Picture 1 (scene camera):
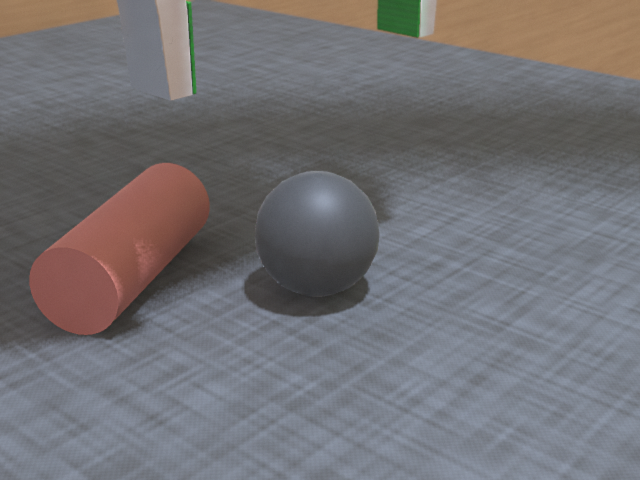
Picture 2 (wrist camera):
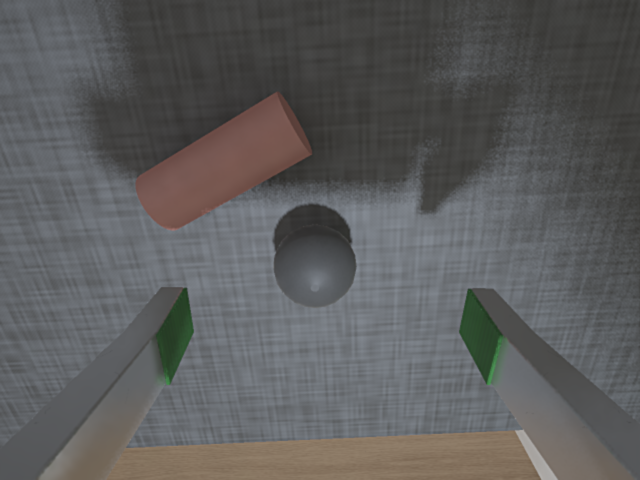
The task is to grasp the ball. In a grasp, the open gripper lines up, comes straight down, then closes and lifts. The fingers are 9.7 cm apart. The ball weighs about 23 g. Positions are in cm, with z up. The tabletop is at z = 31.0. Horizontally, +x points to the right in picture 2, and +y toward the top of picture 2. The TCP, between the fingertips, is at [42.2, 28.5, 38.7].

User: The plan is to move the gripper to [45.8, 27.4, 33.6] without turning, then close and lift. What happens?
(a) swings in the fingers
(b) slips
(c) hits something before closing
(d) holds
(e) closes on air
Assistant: c
